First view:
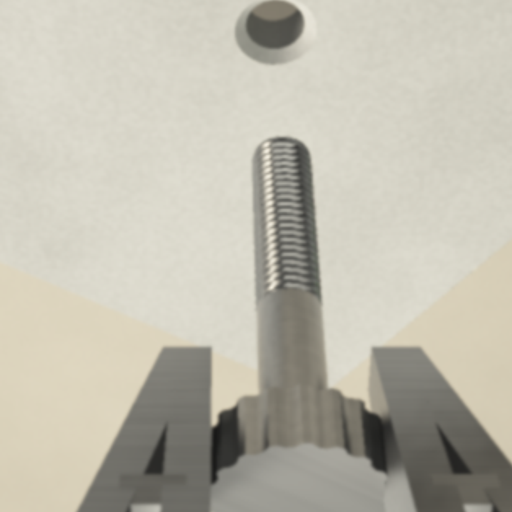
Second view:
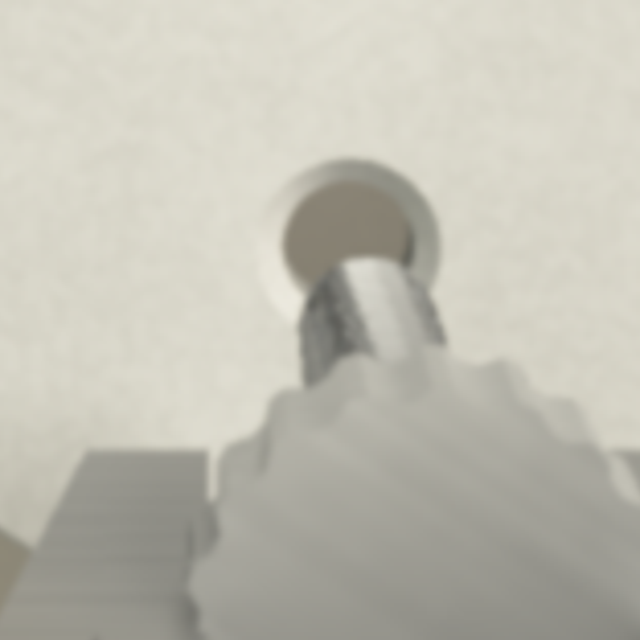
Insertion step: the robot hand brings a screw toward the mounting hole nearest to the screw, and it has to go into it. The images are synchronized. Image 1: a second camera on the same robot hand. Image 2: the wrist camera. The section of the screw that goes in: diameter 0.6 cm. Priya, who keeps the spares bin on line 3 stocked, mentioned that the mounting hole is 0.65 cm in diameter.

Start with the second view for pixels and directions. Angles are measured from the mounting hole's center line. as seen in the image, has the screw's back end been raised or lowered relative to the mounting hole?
it's been lowered.
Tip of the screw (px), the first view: (281, 158)
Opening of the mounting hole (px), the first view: (275, 31)
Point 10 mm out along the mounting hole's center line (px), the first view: (278, 90)
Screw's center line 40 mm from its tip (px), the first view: (298, 489)
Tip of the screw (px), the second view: (367, 324)
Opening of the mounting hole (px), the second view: (349, 250)
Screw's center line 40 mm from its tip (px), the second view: (428, 617)
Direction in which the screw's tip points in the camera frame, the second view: [0.00, -0.26, 0.96]
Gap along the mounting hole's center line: 21 mm
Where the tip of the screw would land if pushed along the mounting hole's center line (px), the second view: (349, 252)
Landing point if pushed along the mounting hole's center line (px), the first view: (275, 31)
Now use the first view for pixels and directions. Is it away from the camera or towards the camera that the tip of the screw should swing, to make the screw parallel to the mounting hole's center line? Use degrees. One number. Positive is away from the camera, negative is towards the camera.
-3
